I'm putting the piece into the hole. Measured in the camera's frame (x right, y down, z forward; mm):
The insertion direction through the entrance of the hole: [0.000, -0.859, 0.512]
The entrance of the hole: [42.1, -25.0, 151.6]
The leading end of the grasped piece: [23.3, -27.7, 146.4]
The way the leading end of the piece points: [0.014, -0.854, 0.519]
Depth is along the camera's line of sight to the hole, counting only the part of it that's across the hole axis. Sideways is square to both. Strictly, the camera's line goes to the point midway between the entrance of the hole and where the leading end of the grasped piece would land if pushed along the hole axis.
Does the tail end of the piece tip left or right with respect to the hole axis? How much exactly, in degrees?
left, 0.6°
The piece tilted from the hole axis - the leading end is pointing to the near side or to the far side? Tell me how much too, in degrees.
far side, 0.7°
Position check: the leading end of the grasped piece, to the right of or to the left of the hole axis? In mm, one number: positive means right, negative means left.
-16.5
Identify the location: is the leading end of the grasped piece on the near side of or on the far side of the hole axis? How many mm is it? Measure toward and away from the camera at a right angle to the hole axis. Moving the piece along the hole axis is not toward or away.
near side, 10.9 mm
